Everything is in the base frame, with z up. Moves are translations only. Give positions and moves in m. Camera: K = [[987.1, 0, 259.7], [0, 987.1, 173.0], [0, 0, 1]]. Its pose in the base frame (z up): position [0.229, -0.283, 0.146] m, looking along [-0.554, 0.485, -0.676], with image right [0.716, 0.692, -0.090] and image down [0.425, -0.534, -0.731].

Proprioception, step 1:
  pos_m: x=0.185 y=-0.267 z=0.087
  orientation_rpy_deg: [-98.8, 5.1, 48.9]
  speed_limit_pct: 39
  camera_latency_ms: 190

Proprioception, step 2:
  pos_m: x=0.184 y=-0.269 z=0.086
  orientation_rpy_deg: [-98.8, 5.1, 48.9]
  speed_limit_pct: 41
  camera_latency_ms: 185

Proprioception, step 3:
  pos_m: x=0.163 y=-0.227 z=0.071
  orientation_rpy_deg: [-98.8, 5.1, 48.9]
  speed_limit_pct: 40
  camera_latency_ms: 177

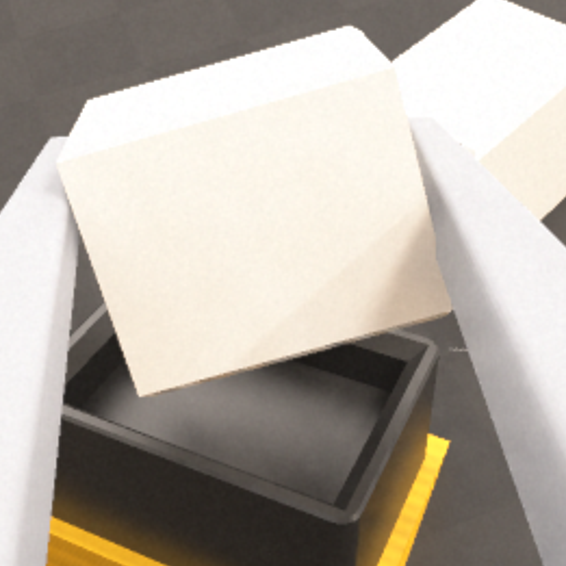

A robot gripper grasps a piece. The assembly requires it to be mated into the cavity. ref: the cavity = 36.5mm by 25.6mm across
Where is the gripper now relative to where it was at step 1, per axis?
x=-0.022 y=0.040 z=-0.016
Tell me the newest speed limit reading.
40%
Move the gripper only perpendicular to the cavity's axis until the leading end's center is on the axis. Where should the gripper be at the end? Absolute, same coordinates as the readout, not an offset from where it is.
x=0.158 y=-0.231 z=0.072
